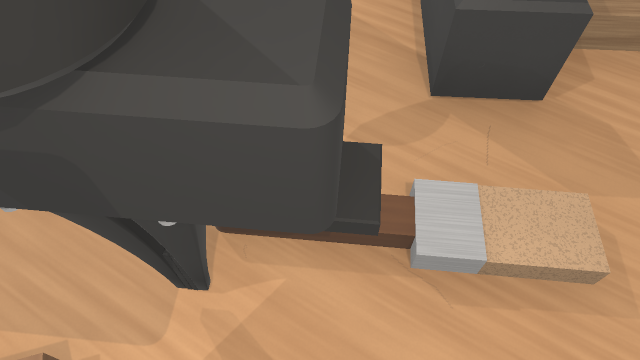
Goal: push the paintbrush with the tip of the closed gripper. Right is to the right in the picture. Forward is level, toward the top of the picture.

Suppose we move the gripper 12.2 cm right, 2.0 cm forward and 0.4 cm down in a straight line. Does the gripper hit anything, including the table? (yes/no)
yes
